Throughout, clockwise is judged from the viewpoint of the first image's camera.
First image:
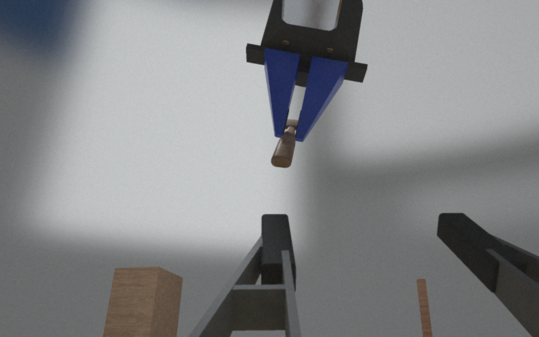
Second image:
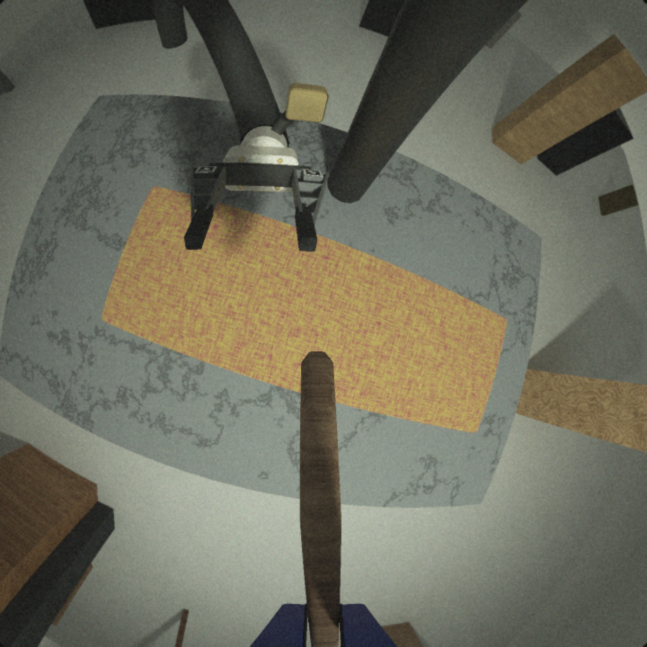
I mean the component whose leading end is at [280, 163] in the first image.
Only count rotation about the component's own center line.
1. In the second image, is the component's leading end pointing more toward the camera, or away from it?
away
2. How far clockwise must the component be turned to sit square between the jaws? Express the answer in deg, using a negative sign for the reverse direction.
4
